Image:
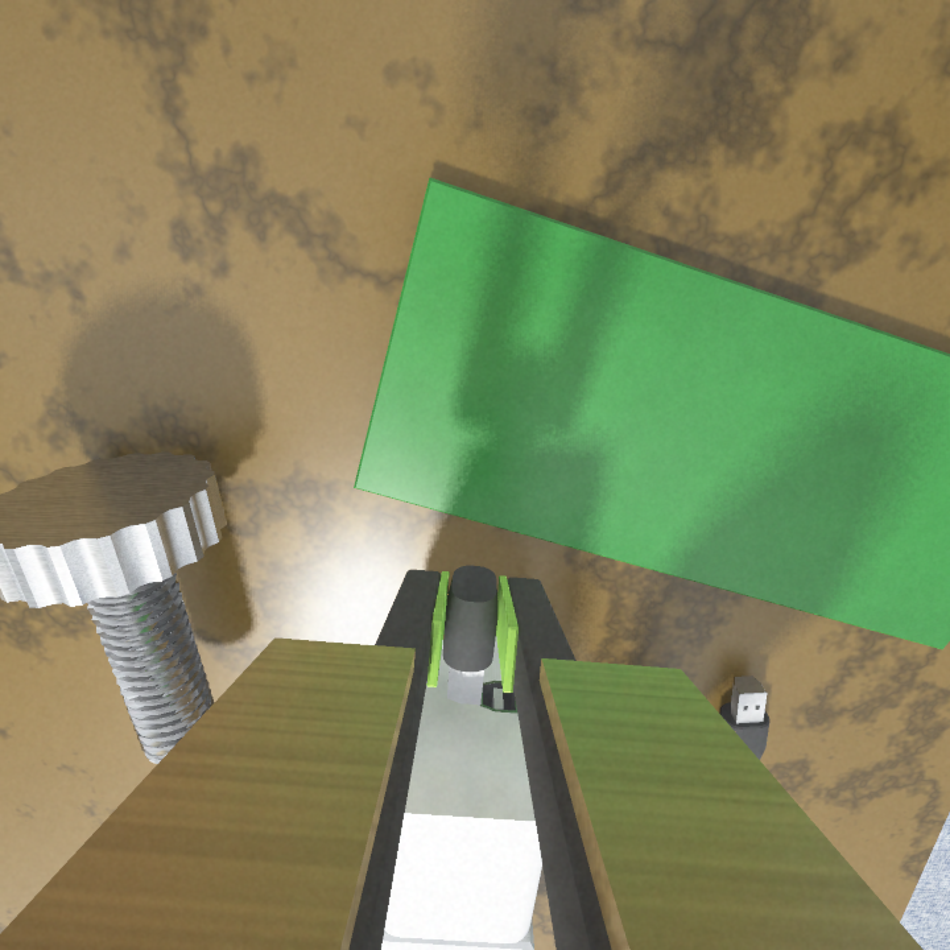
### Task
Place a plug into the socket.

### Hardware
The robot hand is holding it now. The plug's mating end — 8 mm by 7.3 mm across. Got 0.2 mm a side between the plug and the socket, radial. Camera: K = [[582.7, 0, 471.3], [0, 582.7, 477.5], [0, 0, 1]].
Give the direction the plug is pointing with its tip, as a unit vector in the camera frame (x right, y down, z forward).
[-0.07, 0.89, 0.45]

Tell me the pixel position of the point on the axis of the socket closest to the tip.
(501, 672)

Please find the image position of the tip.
(464, 690)

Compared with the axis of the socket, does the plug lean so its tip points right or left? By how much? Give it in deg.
0 degrees

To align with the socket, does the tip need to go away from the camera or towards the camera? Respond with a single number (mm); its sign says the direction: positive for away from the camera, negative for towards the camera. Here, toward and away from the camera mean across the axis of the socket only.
7.0

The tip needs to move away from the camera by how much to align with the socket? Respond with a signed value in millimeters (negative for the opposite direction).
7.0

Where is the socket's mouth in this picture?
(498, 696)

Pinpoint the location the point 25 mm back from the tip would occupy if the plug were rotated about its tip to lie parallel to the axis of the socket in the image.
(472, 597)

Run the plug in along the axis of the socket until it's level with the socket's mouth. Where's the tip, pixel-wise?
(461, 714)

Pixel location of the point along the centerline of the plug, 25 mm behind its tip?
(472, 600)

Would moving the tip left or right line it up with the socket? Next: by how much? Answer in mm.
right, 8.0 mm

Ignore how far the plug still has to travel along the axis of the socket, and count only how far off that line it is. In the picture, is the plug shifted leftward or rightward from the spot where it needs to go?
It's shifted leftward.
